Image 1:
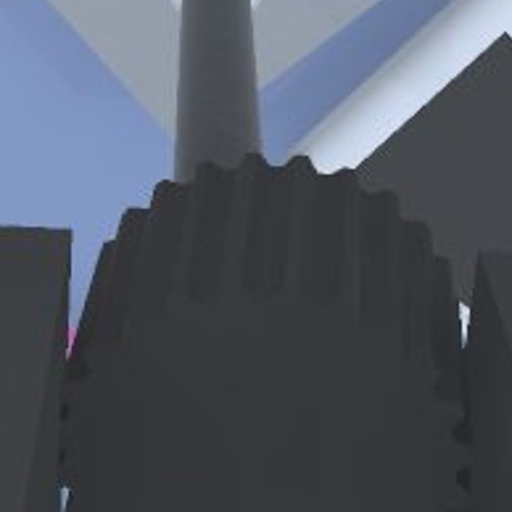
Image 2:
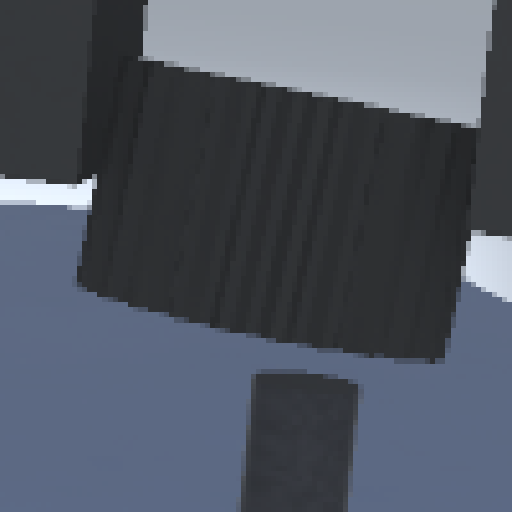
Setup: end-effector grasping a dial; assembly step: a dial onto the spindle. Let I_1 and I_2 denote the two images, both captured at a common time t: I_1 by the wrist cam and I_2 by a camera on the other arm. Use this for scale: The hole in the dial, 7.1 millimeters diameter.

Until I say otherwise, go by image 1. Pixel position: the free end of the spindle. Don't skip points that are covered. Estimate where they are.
[220, 274]
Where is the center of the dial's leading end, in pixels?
[273, 315]
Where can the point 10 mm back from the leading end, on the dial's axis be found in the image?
[263, 414]
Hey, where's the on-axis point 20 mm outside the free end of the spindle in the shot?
[223, 459]
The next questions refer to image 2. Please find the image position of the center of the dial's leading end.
[259, 319]
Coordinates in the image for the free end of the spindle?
[306, 382]
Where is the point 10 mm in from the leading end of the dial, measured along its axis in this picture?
[292, 162]
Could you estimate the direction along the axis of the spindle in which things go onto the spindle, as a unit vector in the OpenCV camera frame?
[-0.10, 0.99, 0.11]
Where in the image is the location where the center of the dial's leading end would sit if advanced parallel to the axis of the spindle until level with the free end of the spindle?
[254, 372]
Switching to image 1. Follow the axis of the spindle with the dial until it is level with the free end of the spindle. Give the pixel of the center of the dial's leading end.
[271, 288]
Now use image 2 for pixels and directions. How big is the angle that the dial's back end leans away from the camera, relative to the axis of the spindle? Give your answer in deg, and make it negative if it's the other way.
4
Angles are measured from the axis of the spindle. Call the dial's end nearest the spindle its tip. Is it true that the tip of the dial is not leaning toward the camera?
No
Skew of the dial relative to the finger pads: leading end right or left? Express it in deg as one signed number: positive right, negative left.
-5
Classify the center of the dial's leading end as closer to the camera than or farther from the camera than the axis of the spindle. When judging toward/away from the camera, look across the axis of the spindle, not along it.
farther
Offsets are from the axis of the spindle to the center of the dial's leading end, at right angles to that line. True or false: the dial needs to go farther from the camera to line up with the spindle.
False
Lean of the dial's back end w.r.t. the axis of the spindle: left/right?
right
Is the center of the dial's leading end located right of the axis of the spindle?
no
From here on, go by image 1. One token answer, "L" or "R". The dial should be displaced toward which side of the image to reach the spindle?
L
